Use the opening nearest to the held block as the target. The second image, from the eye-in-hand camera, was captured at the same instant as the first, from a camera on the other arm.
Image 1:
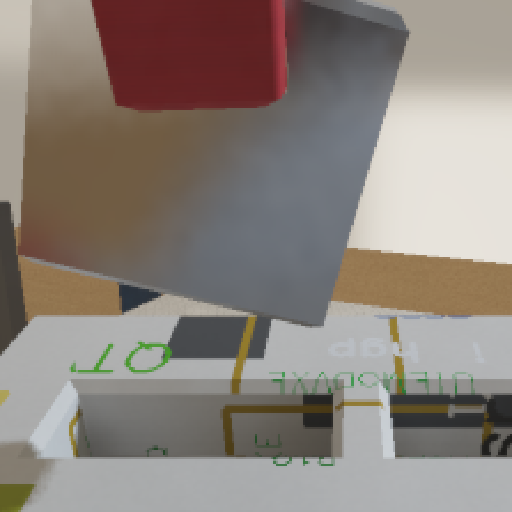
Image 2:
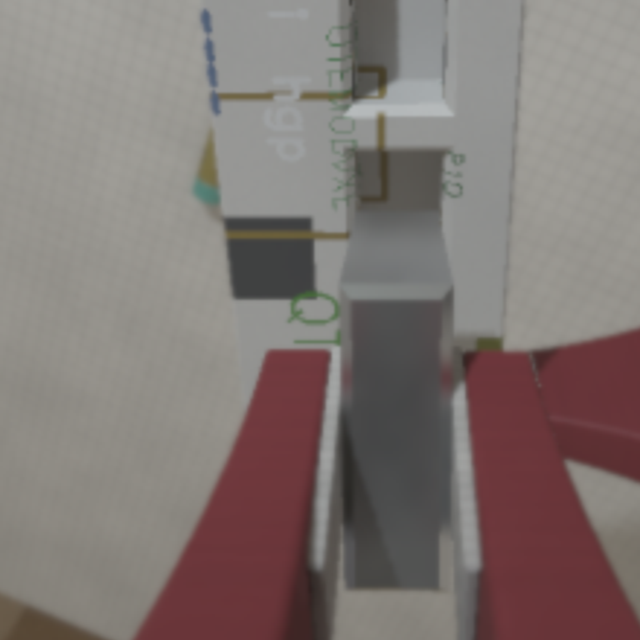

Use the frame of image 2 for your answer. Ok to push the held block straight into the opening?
Not yet. Swing the held block's tail end 15° to the far side, pivoting on its leading end. Then slide it straight in.
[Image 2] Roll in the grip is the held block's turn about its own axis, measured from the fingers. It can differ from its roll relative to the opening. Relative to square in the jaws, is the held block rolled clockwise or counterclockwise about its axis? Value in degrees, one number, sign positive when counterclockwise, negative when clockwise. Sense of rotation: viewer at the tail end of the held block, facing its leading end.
0
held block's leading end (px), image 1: (184, 279)
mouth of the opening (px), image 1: (194, 415)
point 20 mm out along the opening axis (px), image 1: (172, 237)
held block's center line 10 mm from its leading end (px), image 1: (201, 180)
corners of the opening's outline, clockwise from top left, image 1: (75, 385), (333, 385), (331, 449), (34, 449)
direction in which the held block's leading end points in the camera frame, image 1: [-0.26, 0.86, 0.44]
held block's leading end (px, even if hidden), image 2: (397, 326)
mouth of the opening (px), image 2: (399, 258)
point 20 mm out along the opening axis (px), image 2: (398, 354)
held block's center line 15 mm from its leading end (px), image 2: (397, 382)
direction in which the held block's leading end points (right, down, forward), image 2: [0.02, -0.20, 0.98]
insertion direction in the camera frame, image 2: [0.03, -0.45, 0.89]
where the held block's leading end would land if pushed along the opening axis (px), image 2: (398, 254)
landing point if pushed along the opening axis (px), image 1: (200, 414)
